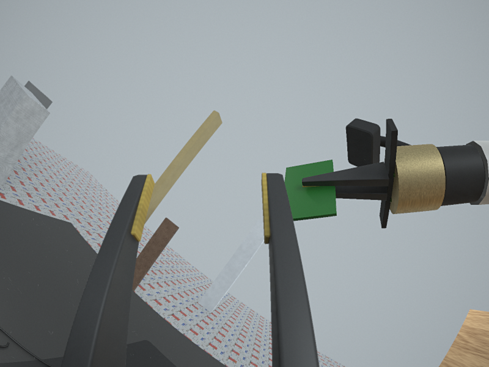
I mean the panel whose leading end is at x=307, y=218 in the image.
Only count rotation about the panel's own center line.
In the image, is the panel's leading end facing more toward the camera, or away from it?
toward

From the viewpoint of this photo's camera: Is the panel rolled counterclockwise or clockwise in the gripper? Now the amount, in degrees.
6 degrees counterclockwise

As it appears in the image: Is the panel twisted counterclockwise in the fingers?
yes

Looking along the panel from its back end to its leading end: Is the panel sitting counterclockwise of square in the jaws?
no
